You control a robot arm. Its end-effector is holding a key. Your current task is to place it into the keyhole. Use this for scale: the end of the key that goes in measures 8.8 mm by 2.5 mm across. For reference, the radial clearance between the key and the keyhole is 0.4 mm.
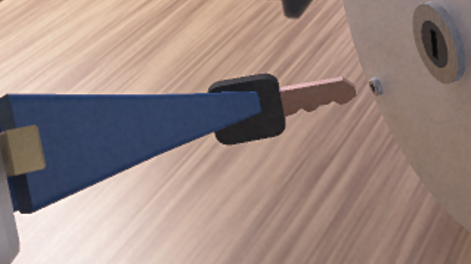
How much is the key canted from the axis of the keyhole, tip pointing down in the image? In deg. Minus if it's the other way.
11
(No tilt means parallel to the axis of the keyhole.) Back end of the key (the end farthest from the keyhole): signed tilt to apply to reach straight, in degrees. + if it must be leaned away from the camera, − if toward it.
-19°
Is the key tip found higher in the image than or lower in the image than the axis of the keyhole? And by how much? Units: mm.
lower, 4.6 mm
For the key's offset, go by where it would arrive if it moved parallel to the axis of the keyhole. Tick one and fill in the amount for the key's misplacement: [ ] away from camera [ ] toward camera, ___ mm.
Away from camera, 13.0 mm
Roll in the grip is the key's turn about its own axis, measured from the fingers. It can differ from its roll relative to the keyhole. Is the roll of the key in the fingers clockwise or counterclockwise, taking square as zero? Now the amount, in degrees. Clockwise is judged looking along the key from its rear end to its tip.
clockwise, 28 deg
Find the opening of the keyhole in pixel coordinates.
[434, 44]
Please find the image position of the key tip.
[355, 89]
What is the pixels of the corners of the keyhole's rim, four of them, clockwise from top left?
[430, 28], [436, 32], [438, 60], [432, 56]
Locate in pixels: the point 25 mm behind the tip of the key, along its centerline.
[264, 106]
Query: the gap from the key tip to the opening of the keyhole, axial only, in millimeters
22.1 mm
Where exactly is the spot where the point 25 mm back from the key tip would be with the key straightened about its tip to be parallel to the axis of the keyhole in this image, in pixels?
[271, 120]
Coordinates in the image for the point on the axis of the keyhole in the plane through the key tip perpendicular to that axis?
[365, 68]
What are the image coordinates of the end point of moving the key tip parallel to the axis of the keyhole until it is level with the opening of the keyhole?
[422, 65]
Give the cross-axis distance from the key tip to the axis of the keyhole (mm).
13.8 mm
